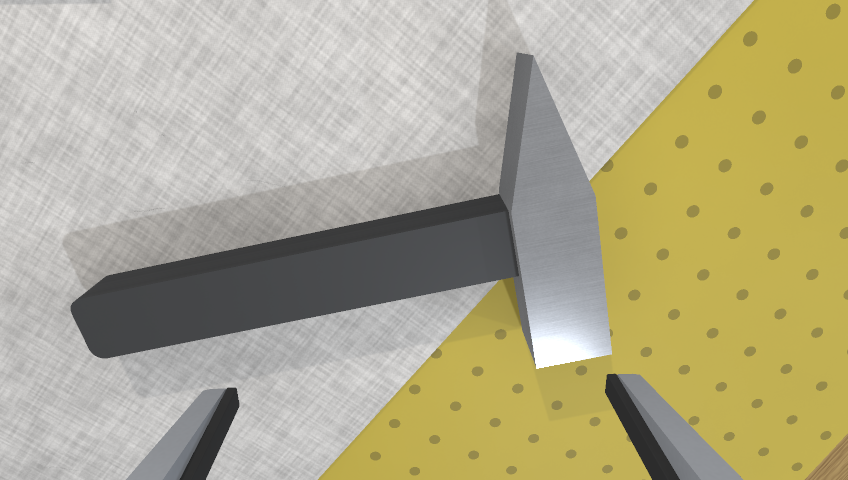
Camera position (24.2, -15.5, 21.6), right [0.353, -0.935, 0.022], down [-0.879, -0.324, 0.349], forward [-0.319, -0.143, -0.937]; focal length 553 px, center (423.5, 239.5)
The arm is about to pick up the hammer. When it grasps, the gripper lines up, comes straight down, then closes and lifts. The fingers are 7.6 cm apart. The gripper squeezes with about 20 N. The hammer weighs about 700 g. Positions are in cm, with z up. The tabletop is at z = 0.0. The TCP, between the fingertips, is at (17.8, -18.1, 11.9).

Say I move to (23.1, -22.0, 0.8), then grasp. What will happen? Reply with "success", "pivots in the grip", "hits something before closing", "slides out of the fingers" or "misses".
pivots in the grip
